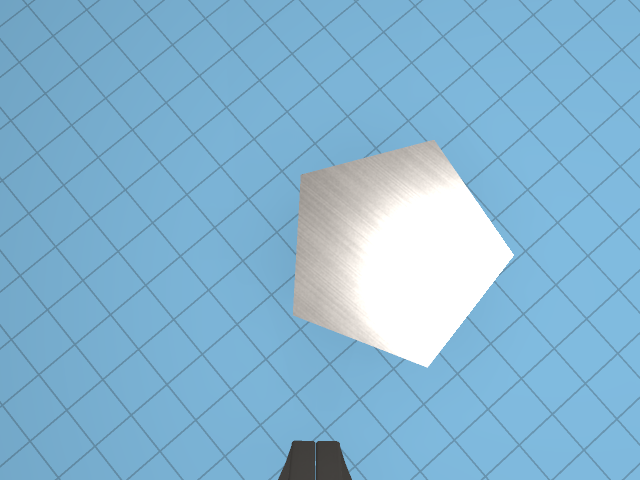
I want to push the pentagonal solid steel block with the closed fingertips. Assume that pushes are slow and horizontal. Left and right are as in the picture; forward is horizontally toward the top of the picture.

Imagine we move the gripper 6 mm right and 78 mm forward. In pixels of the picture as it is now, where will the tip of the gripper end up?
(330, 234)

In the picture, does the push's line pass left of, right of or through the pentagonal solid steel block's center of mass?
Left of it

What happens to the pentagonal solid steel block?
It slides, and turns clockwise by about 30° (seen from above).
